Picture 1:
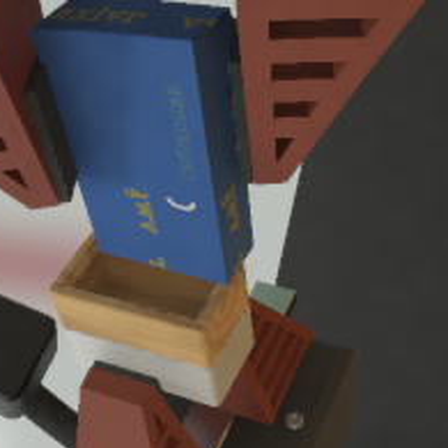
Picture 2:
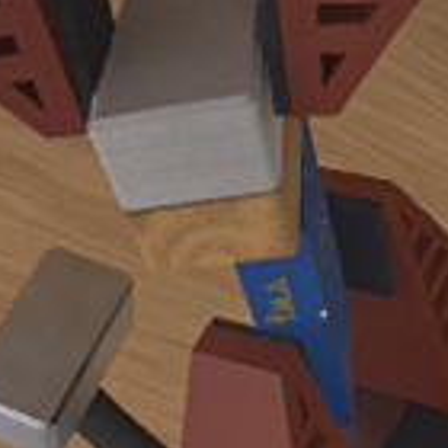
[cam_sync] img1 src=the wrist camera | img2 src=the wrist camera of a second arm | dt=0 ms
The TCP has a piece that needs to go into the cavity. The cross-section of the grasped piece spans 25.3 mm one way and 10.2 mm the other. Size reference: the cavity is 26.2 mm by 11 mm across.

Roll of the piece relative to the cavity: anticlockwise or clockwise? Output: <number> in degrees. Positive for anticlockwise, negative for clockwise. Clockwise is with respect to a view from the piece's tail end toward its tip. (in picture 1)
-1
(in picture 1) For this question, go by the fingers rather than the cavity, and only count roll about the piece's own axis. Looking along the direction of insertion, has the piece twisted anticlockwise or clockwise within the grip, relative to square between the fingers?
clockwise
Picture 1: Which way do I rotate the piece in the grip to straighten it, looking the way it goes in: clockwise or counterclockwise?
counterclockwise
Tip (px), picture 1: [175, 248]
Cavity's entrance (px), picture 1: [143, 275]
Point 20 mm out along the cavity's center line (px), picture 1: [121, 194]
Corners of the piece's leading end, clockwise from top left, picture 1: [130, 215], [254, 246], [227, 286], [100, 252]
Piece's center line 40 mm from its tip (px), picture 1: [134, 53]
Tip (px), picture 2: [267, 168]
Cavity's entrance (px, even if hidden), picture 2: [231, 170]
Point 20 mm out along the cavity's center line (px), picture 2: [263, 272]
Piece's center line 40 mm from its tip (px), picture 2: [316, 345]
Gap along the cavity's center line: 6 mm
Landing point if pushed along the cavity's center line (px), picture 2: [258, 136]
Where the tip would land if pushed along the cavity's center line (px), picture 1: [180, 271]
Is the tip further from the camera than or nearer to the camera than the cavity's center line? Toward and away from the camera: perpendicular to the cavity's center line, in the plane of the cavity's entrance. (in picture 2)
Further
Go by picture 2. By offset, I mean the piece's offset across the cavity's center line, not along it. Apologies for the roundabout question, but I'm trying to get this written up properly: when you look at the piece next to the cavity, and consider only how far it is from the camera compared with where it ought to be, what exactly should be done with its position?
Move it closer to the camera
